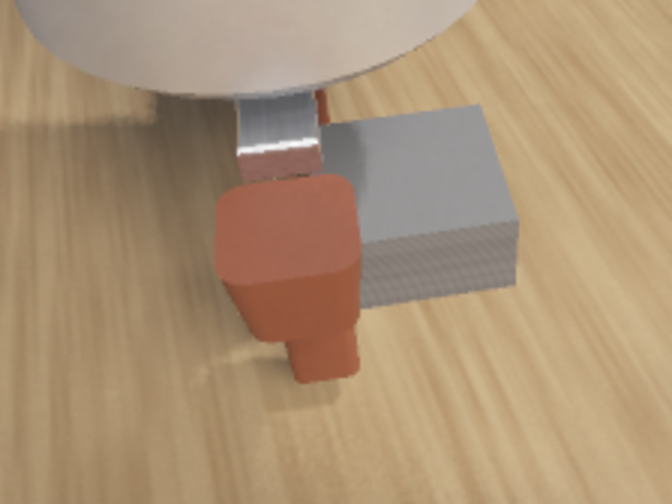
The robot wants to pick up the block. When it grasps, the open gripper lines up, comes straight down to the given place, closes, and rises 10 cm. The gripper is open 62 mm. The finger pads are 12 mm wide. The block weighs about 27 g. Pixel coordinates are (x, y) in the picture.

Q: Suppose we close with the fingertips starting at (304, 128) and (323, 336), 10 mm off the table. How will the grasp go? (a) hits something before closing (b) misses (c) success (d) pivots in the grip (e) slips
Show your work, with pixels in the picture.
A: Way in: clear.
The fingers overlap it by 10 mm from their tips.
Width at the pads: 36 mm
Once gripped, the pads press on it head-on.
Weight: about 27 g
Center of mass: (408, 204), 19 mm horizontally from the middle of where it's gripped
The pads can hold that.
Answer: c
